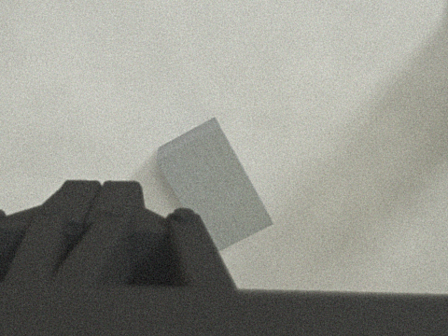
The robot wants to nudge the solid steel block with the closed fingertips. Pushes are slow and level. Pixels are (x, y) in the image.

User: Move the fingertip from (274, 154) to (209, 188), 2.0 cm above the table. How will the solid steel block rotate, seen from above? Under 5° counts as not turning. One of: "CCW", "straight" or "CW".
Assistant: straight
